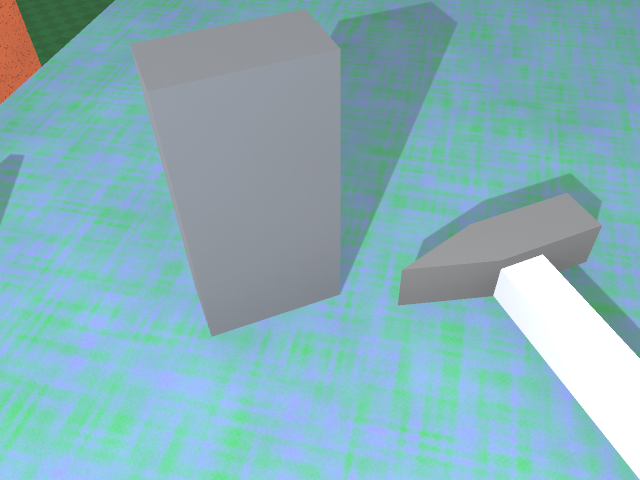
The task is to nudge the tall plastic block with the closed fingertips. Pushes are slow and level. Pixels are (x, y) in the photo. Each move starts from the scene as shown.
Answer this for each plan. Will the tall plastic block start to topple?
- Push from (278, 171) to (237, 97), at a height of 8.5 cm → Yes.
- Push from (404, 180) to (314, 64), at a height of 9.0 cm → Yes.
